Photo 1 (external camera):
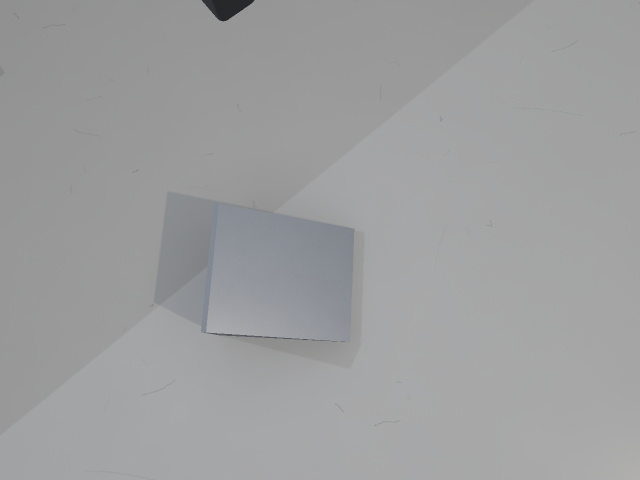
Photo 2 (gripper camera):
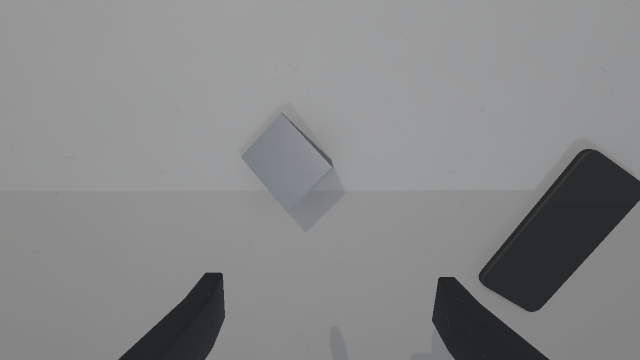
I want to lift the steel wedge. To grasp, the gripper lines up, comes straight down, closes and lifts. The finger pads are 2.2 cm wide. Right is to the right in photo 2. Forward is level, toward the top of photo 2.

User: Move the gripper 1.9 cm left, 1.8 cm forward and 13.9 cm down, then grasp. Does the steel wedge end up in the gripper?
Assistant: No

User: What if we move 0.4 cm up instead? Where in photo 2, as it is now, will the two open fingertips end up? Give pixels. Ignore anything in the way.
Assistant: (221, 302) and (438, 305)

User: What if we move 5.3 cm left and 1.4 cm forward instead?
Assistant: (83, 267) and (305, 272)

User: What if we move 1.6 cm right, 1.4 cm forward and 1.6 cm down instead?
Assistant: (268, 247) and (460, 251)

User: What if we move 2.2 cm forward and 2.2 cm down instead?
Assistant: (234, 225) and (422, 230)

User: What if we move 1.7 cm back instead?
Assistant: (227, 332) and (431, 335)
